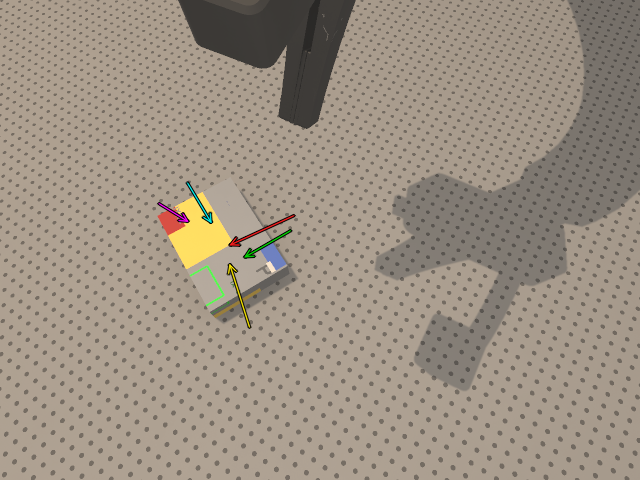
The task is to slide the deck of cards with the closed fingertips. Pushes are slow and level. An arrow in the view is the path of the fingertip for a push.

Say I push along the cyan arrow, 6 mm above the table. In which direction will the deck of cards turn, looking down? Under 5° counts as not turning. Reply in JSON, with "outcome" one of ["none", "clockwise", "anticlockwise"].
{"outcome": "none"}
